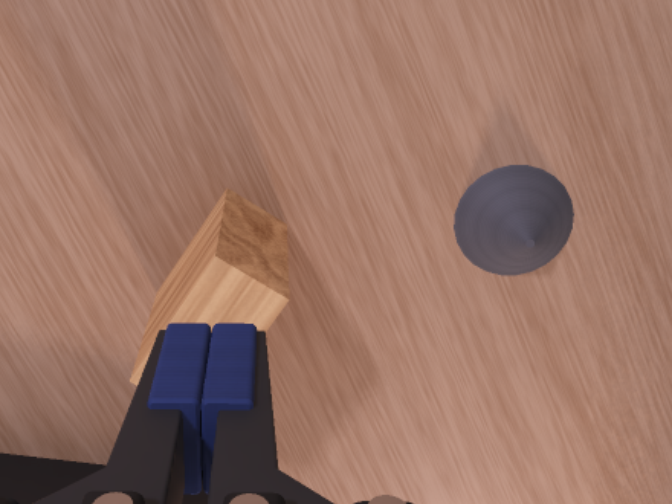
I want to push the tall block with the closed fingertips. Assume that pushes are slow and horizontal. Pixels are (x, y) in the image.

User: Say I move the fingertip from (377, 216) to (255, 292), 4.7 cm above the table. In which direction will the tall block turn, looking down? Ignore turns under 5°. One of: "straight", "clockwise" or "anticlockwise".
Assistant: straight
